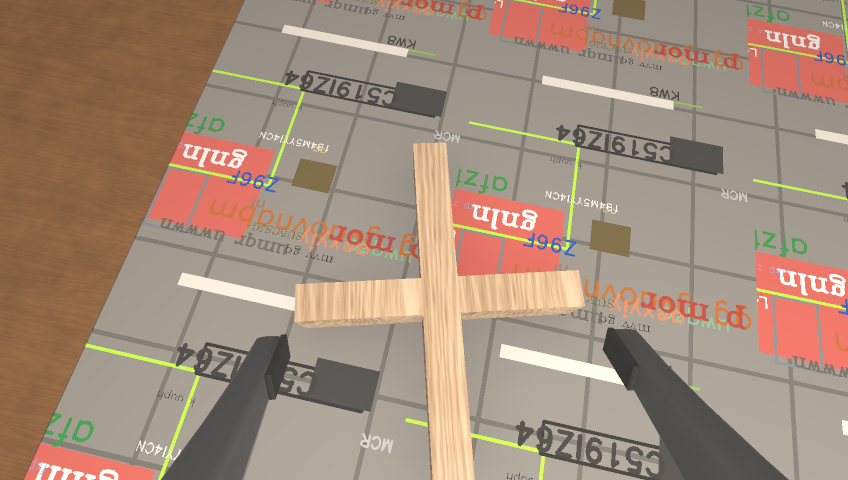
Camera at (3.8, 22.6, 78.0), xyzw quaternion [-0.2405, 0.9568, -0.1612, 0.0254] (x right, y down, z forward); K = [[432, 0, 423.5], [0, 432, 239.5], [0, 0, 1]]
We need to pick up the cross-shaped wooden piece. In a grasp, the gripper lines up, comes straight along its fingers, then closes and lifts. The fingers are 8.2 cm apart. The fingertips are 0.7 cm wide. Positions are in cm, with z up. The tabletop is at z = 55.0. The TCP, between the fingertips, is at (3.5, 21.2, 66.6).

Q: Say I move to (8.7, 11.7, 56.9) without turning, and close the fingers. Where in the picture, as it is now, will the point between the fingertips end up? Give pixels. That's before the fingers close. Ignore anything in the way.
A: (427, 158)

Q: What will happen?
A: It's held firmly, and lifts cleanly.

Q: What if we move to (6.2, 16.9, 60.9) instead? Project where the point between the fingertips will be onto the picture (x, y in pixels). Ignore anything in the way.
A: (426, 232)

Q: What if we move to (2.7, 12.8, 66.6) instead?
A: (590, 113)
